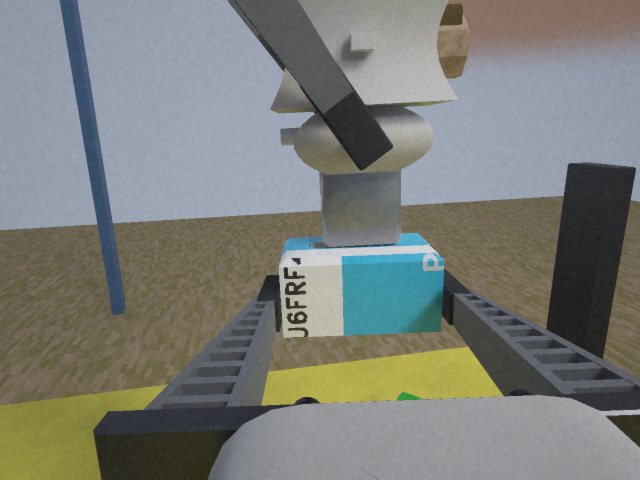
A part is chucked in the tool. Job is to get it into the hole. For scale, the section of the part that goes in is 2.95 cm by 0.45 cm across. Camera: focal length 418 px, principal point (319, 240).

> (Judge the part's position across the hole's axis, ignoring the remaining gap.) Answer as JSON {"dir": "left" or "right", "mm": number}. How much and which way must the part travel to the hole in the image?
{"dir": "left", "mm": 3.4}

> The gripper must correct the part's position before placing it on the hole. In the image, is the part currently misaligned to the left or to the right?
To the right

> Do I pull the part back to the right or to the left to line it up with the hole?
left
